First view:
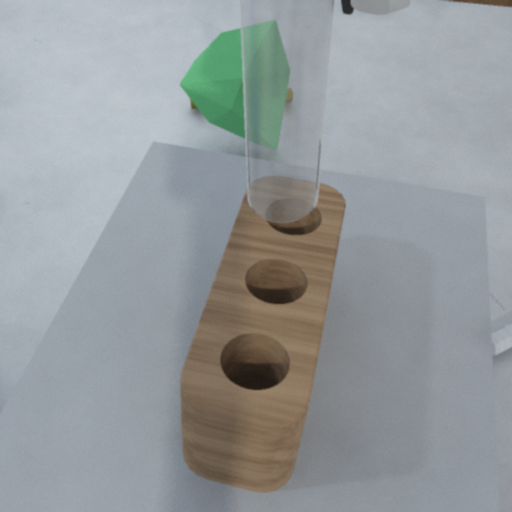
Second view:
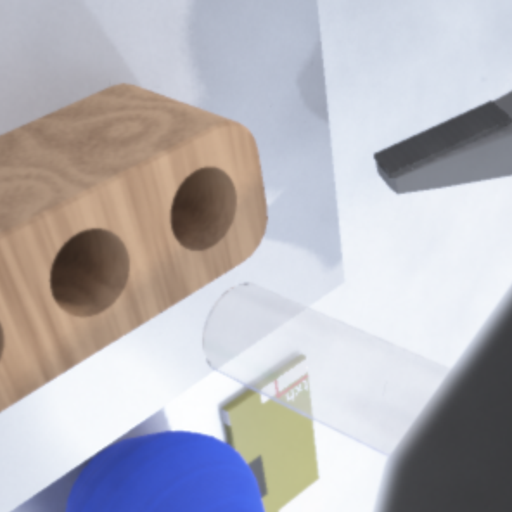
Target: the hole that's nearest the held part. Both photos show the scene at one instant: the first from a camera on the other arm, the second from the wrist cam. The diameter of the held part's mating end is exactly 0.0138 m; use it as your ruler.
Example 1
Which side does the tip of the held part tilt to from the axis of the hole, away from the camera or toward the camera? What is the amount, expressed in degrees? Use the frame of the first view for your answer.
Away, 7 degrees

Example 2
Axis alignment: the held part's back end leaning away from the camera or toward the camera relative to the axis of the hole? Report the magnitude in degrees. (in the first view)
Toward, 7 degrees

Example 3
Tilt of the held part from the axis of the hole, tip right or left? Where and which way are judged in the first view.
Right

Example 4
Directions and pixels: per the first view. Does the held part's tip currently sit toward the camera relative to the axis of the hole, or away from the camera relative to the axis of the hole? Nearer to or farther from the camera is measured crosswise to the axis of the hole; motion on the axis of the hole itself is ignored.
Toward

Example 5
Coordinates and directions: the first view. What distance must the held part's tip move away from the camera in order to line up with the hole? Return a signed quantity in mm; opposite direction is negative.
4.7
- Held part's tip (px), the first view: x=282, y=199
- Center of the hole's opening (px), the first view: x=276, y=280
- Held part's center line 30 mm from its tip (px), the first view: x=285, y=69
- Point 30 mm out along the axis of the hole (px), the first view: x=289, y=179
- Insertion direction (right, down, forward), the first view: [-0.01, 0.68, 0.73]
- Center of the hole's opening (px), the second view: x=91, y=273
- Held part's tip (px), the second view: x=231, y=325
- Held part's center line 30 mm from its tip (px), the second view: x=405, y=406
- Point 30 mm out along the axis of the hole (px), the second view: x=213, y=343
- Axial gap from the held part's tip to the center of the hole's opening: 28.5 mm
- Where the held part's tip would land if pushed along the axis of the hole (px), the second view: x=115, y=262
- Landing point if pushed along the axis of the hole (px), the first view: x=270, y=294
